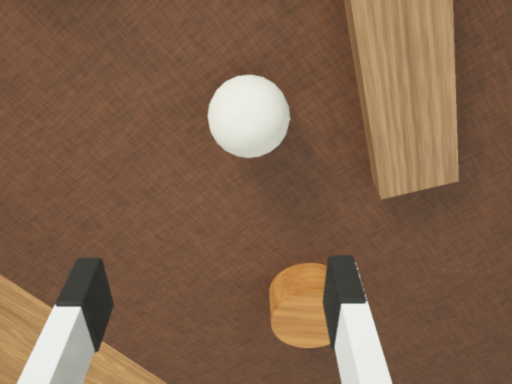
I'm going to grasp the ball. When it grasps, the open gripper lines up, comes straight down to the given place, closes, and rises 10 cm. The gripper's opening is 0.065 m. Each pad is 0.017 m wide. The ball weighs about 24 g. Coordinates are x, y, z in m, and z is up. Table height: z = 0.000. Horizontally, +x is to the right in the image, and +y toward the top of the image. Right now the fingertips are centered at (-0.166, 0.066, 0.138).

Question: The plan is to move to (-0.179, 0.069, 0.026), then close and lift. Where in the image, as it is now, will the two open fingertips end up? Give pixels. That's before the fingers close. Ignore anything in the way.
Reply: (140, 118) and (268, 117)

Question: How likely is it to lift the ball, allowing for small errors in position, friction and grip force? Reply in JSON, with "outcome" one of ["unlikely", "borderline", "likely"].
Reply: {"outcome": "unlikely"}
